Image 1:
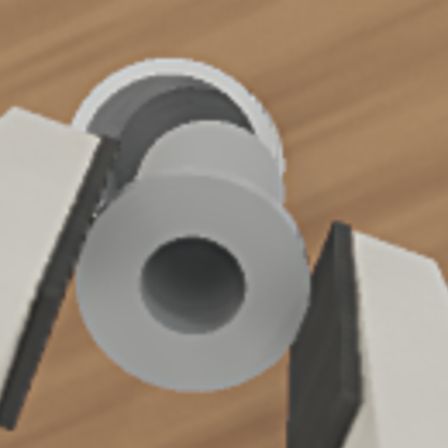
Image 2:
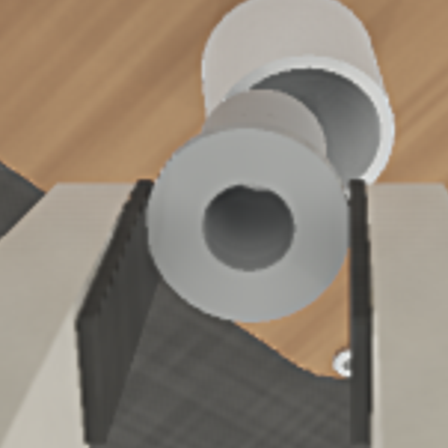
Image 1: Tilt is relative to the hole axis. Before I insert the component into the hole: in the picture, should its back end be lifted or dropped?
Lifted
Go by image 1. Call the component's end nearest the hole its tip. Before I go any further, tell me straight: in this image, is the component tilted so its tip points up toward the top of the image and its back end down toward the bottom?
Yes
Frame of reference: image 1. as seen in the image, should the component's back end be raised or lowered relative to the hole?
it should be raised.
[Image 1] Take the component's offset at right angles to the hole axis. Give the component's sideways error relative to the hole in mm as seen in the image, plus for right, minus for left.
+3.7 mm
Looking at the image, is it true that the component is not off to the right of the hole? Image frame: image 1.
No
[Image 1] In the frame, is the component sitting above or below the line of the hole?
Below
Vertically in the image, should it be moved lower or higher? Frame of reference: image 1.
Higher
